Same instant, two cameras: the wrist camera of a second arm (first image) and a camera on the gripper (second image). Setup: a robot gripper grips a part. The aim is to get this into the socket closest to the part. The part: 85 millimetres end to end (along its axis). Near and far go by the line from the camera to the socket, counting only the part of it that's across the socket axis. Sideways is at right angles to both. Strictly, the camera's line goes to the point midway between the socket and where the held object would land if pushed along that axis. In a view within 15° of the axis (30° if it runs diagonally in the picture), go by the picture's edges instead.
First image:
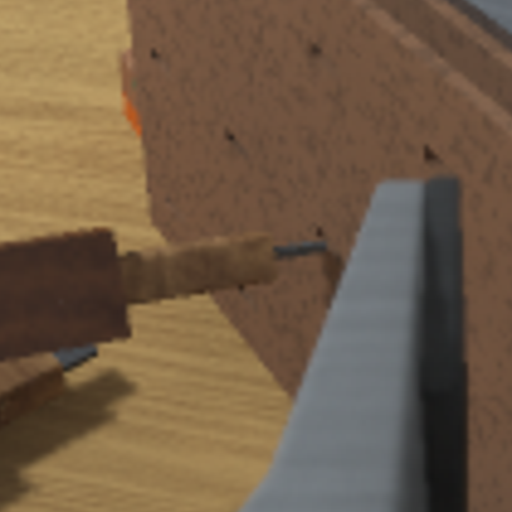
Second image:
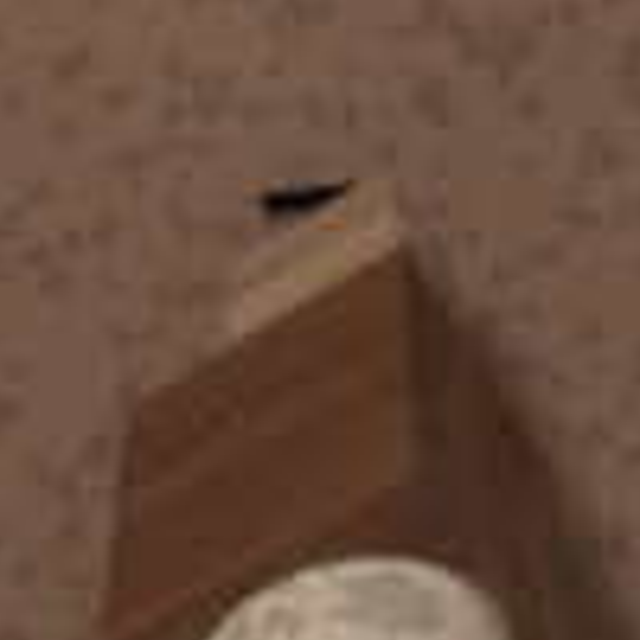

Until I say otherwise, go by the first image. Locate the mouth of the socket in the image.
[329, 244]
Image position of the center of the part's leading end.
[322, 245]
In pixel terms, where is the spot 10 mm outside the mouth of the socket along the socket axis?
[270, 262]
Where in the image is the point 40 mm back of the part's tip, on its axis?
[59, 290]
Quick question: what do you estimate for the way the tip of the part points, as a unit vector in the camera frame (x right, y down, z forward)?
[0.95, -0.17, 0.26]
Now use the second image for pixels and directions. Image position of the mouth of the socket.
[334, 204]
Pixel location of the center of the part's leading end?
[337, 209]
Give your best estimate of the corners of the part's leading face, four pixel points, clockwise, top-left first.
[278, 233], [385, 167], [397, 186], [291, 251]
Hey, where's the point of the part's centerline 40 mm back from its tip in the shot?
[345, 523]
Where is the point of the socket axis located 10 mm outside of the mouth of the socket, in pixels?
[370, 269]
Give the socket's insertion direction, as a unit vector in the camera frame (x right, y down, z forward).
[-0.19, -0.57, 0.80]
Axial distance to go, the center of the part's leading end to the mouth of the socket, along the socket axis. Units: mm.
1.1 mm
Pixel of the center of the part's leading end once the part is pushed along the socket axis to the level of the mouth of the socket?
[334, 202]
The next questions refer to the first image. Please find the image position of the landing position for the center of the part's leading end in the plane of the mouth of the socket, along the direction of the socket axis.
[328, 243]
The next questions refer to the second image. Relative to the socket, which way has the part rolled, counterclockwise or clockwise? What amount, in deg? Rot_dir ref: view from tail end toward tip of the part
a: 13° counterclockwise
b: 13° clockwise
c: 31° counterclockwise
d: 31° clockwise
c
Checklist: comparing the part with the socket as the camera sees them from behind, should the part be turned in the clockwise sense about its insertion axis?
Yes
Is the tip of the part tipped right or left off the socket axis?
Right
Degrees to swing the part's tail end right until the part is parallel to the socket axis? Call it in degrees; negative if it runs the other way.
11
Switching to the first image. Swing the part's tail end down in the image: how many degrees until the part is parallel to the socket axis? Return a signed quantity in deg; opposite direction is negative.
8
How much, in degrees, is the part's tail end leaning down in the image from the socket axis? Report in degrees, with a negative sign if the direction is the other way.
-8
